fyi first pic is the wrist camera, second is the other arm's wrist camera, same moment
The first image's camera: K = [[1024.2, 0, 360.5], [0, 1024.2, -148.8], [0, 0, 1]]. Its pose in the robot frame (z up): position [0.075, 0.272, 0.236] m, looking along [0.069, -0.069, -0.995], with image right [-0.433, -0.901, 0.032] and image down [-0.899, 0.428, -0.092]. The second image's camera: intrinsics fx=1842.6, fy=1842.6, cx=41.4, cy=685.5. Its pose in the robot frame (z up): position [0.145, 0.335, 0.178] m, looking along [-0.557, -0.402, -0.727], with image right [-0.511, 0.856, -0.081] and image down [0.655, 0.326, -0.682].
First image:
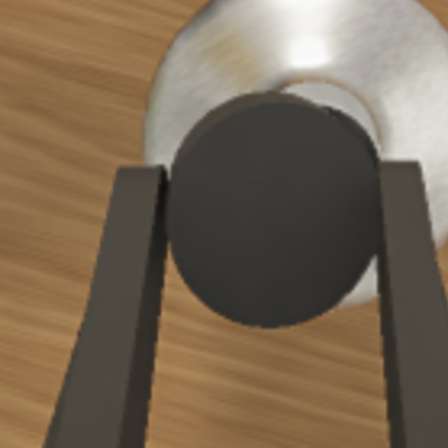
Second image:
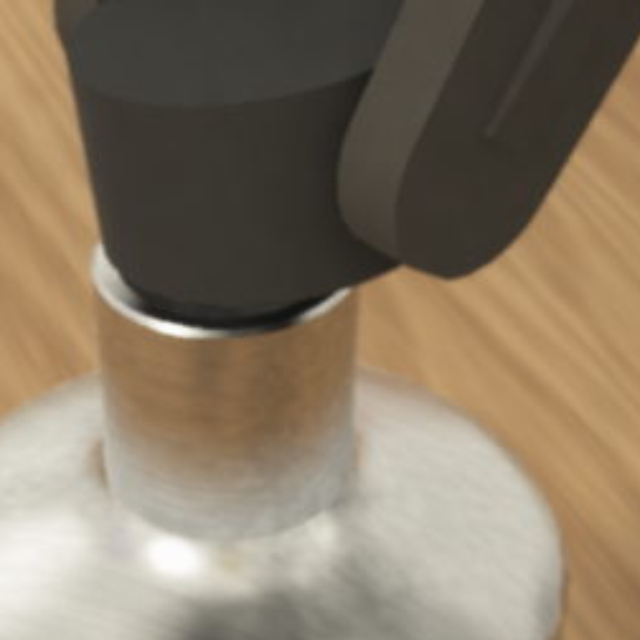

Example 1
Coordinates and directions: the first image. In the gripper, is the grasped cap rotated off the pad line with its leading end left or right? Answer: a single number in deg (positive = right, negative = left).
-7
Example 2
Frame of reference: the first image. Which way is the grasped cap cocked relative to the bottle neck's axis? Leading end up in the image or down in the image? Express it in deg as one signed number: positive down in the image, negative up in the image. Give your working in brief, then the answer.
Leading end at (266, 190)
10 mm back along its center line: (274, 208)
If it were straight, that would be at (260, 212)
The difference has a component of 3.8 px up in the image
At about 9.47 px/mm, that's 3.8 / 9.47 = 0.4 mm
Its rear end leans asin(0.4 / 10) = 2° that way, so its leading end points down in the image
Answer: 2
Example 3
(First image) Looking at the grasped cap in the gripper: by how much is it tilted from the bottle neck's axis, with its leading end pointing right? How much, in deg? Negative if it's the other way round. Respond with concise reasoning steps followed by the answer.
Leading end at (266, 190)
10 mm back along its center line: (274, 208)
If it were straight, that would be at (260, 212)
The difference has a component of 13.7 px right
At about 9.24 px/mm, that's 13.7 / 9.24 = 1.5 mm
Its rear end leans asin(1.5 / 10) = 9° that way, so its leading end points left
Answer: -9
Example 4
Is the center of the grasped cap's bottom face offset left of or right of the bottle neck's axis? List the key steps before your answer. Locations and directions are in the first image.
Leading end at (266, 190), bottle neck at (311, 175)
Gap along the axis ≈ 5.4 mm
Pushed straight on, it lands at (268, 180)
Its miss has a component of 42.3 px left
Scale that way ≈ 8.11 px/mm
Offset = 42.3 / 8.11 = 5.2 mm
Answer: Left
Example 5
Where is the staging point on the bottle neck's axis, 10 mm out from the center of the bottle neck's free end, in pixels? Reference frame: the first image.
(309, 195)
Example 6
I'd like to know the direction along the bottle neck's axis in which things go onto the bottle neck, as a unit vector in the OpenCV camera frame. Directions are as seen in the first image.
[-0.03, 0.09, 1.00]
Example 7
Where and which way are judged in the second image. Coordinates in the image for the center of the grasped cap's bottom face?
(281, 212)
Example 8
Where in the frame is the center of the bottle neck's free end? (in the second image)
(225, 252)
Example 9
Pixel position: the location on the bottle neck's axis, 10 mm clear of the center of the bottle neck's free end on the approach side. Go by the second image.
(224, 117)
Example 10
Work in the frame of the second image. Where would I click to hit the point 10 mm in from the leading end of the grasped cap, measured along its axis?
(262, 61)
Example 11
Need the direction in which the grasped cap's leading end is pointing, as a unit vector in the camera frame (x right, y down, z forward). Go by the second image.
[0.19, 0.74, 0.64]
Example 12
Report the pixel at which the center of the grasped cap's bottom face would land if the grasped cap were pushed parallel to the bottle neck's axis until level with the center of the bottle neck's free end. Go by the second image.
(280, 284)
